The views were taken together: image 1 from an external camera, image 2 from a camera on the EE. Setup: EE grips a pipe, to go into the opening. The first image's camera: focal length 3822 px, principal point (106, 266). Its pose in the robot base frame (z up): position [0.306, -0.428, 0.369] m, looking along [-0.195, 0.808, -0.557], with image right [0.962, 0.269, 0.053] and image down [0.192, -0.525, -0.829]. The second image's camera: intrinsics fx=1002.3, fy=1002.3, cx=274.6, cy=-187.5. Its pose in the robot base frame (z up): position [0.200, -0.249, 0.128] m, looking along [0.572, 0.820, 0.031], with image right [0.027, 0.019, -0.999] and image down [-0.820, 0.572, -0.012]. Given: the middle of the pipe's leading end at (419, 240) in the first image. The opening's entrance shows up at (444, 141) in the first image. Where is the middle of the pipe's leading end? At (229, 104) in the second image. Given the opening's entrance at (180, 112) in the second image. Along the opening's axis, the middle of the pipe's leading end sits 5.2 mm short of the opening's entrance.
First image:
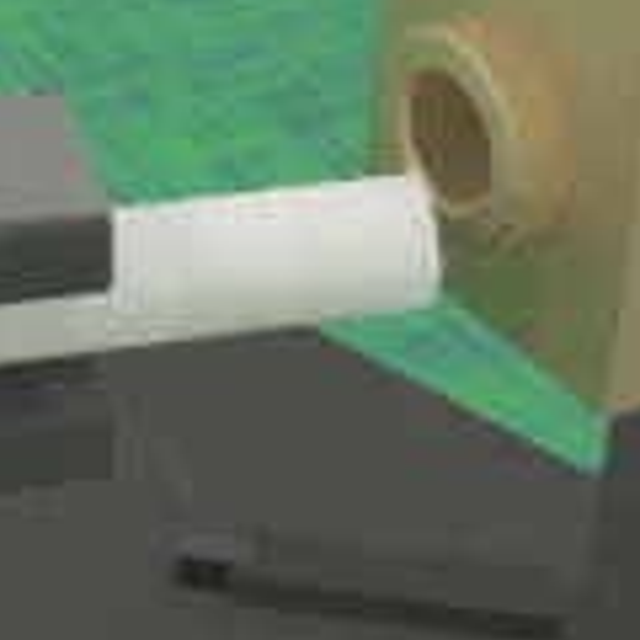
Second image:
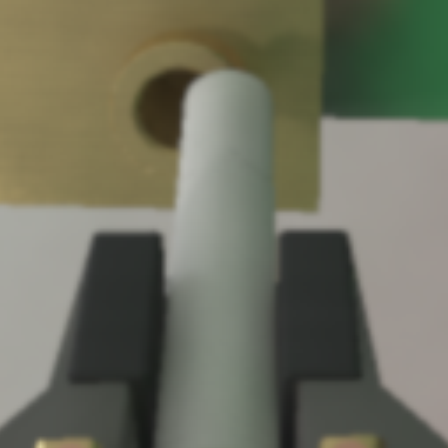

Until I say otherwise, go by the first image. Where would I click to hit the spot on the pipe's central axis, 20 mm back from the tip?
(241, 263)
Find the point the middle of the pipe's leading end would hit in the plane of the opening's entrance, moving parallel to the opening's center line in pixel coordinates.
(456, 228)
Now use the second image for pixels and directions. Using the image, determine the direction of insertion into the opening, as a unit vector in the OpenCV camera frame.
[0.03, -0.12, 0.99]
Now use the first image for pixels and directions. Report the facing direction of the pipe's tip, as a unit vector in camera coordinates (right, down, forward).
[0.97, -0.12, 0.19]
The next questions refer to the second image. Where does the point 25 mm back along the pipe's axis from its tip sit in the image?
(224, 223)
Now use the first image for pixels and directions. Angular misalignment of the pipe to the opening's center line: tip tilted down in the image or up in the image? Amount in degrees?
10.4° down
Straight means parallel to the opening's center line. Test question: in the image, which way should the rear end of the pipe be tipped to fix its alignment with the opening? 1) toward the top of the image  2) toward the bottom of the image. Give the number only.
2
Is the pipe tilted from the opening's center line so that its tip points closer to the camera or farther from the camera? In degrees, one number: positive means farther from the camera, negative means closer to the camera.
-17.3
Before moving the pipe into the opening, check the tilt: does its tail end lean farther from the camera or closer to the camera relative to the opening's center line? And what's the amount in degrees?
17.3° farther
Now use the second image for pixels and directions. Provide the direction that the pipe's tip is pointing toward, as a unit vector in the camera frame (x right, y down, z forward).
[-0.02, -0.45, 0.89]
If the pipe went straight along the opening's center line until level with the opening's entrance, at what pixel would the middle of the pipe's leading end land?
(231, 92)
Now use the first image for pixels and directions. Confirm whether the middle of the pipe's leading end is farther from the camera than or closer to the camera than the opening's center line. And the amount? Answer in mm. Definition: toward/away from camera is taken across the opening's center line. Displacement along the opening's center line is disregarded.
2.9 mm farther
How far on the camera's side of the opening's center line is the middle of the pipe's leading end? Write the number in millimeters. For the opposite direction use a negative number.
-2.9
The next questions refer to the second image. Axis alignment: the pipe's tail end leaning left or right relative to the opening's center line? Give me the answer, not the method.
Right
